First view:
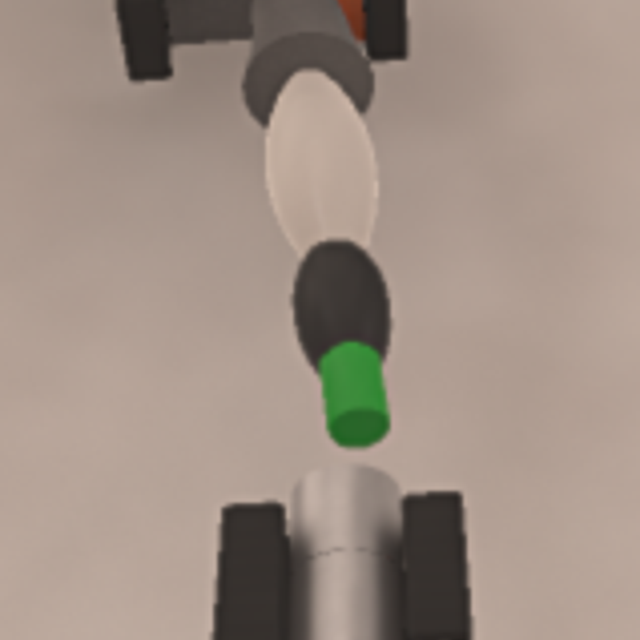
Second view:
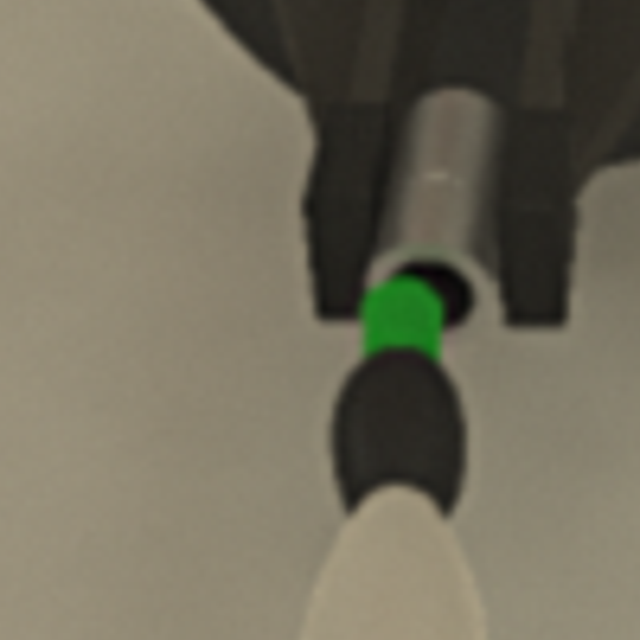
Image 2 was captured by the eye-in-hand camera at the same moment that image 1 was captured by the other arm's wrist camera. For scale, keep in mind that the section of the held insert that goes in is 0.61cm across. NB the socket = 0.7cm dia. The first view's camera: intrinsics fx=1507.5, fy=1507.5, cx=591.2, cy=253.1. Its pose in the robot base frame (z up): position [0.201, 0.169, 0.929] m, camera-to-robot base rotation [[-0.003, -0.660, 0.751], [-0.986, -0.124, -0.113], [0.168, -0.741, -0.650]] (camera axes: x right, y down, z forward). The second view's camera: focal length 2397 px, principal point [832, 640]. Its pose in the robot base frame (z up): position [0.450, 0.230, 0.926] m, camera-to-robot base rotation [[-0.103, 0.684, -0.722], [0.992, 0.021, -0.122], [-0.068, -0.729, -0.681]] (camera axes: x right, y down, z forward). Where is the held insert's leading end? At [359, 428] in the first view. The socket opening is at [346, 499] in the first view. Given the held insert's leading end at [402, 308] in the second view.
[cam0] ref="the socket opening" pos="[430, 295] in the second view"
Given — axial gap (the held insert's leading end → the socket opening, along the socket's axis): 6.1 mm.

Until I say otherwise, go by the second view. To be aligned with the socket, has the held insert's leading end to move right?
Yes
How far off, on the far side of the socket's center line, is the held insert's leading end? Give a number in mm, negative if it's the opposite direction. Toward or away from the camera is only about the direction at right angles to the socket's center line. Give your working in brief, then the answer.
The second view: tip at [402, 308], socket at [430, 295]
The first view: tip at [359, 428], socket at [346, 499]
Let g be the gap along the axis, d the offset away from the second view's camera, and s the offset to the right in the second view
s ≈ -2.0 mm
In the second view it looks 1.4 mm out along the axis: 0.58 g + 0.81 d + 0.01 s = 1.4
In the first view it looks 6.6 mm out along the axis: 0.78 g - 0.6 d - 0.17 s = 6.6
Solving: g = 6.0 mm, d = -2.6 mm
Final answer: -2.6
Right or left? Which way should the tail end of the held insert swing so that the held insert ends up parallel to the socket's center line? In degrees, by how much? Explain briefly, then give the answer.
Tip at [402, 308]
30 mm back along its center line: [397, 563]
If it were straight, that would be at [353, 557]
The difference has a component of 44.4 px right
At about 14.52 px/mm, that's 44.4 / 14.52 = 3.1 mm
Its tail end leans asin(3.1 / 30) = 6° that way, so its tip points left
Final answer: Left, 6°
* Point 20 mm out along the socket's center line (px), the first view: [346, 347]
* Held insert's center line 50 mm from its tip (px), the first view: [314, 124]
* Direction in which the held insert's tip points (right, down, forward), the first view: [0.22, 0.65, -0.73]
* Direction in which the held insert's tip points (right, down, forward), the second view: [-0.12, -0.70, 0.71]
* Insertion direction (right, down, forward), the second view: [-0.02, -0.68, 0.73]
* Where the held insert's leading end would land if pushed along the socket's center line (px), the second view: [410, 265]
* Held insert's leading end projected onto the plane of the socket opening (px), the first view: [360, 478]
